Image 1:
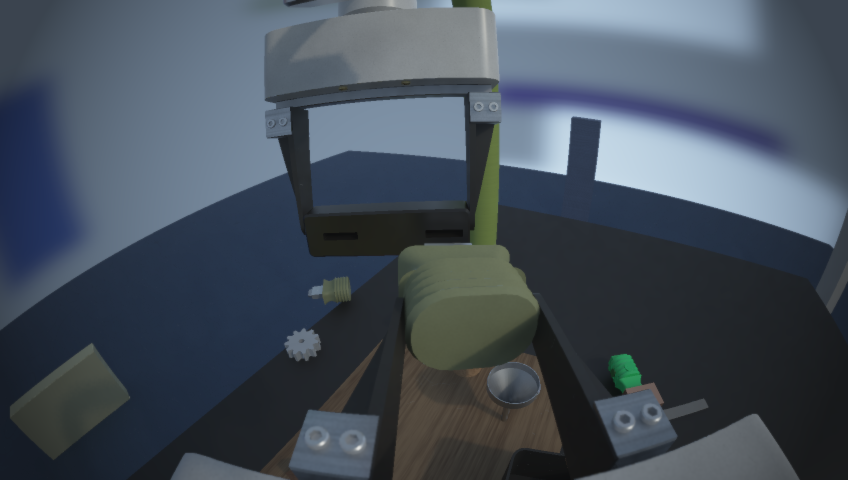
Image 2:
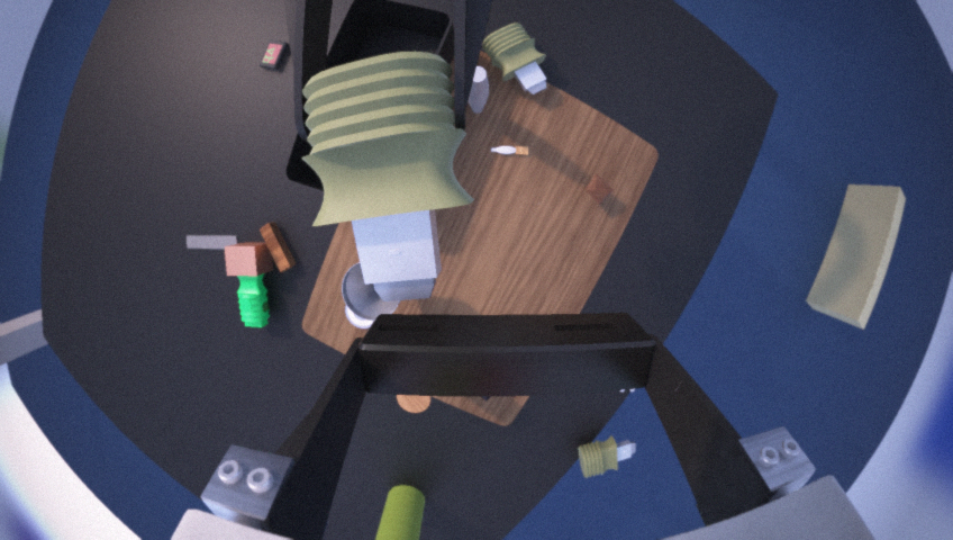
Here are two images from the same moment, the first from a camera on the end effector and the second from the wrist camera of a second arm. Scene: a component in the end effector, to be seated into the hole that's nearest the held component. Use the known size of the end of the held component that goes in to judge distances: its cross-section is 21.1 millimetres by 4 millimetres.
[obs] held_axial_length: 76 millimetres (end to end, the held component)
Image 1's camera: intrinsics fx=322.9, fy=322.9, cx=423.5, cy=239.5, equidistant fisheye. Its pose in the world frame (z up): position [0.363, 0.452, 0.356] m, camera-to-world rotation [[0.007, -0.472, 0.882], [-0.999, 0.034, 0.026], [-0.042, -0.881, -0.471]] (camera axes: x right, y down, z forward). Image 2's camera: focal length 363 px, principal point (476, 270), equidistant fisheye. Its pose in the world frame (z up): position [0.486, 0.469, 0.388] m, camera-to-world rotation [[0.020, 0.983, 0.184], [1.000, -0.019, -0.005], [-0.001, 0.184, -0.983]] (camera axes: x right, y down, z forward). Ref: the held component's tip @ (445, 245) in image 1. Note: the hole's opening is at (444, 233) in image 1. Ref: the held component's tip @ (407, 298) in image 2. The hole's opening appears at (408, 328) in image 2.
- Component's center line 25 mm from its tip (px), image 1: (452, 266)
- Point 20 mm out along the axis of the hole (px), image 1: (445, 248)
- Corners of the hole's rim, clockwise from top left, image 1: (425, 230), (463, 229), (463, 236), (425, 237)
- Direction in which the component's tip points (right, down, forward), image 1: [-0.08, -0.39, 0.92]
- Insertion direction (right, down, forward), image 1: [0.03, -0.39, 0.92]
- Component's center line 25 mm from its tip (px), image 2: (395, 226)
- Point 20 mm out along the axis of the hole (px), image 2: (404, 272)
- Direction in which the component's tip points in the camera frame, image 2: [0.11, 0.96, 0.26]
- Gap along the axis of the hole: 9.9 mm
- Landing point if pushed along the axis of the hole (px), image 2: (409, 324)
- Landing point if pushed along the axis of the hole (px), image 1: (444, 238)
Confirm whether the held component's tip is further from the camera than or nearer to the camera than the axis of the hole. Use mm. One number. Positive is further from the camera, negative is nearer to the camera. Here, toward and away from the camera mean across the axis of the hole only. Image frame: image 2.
3.1
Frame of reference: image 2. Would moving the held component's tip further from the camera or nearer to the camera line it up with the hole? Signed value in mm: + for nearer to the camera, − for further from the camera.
3.1
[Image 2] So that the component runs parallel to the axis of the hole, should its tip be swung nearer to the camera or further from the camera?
Further
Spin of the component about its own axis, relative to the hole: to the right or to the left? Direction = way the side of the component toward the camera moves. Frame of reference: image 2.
Left
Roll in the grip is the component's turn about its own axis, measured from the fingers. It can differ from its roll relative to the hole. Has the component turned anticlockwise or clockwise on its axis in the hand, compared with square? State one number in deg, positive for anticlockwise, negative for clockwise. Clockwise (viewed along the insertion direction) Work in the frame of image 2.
-4
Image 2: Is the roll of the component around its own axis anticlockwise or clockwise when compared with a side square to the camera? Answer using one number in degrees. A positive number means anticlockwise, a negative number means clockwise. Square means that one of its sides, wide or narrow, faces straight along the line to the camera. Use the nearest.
-18
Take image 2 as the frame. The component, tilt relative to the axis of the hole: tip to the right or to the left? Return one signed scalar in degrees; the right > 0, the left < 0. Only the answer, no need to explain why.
6
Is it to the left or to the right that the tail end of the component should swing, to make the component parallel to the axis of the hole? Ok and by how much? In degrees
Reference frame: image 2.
6 deg right
